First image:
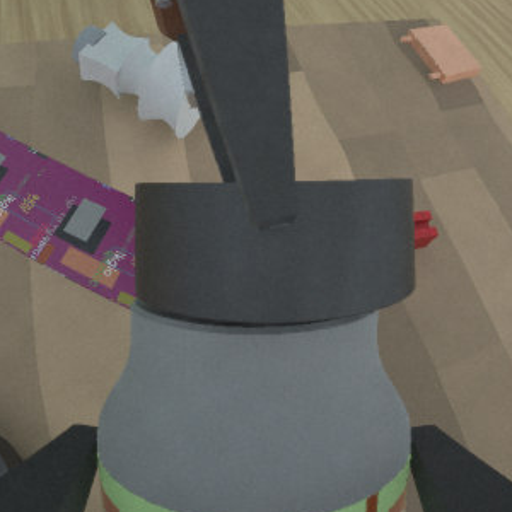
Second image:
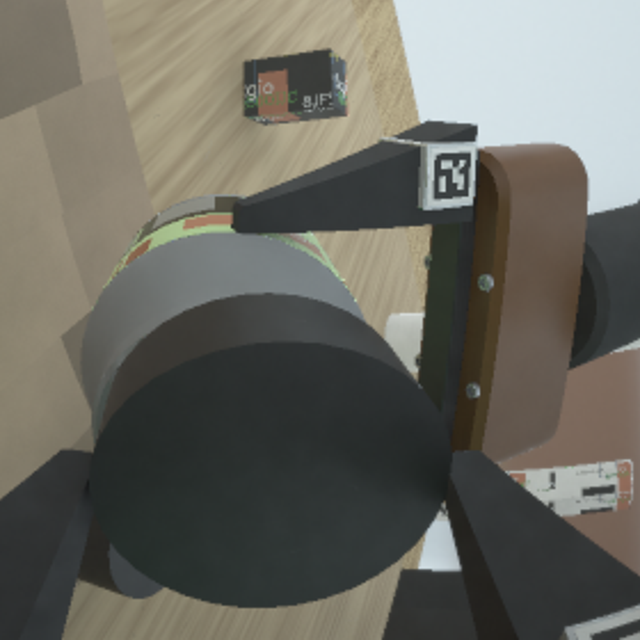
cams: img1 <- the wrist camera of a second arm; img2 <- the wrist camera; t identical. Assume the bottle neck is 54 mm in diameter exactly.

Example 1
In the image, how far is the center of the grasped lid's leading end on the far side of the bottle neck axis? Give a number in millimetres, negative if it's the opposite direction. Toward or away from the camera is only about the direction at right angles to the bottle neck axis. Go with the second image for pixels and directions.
-3.8
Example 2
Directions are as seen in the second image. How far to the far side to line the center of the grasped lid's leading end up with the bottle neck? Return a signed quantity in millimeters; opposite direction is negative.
3.8
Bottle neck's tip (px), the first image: (253, 301)
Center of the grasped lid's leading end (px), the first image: (274, 289)
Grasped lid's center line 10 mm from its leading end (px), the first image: (274, 243)
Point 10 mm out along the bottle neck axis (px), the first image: (253, 257)
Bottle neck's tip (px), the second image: (230, 436)
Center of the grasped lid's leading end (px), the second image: (261, 427)
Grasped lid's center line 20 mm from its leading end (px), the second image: (273, 486)
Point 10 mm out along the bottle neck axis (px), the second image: (231, 463)
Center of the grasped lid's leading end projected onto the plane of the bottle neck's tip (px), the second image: (260, 419)
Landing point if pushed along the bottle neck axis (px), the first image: (274, 305)
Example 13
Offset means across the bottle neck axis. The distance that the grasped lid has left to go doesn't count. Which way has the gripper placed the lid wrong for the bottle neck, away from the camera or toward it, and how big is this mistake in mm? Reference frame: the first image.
Toward the camera, 5.6 mm.
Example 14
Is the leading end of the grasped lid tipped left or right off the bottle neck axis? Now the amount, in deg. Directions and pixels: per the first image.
Right, 1°
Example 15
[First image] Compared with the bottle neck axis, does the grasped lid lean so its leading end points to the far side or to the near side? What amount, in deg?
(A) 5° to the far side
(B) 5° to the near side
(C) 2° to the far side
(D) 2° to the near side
C
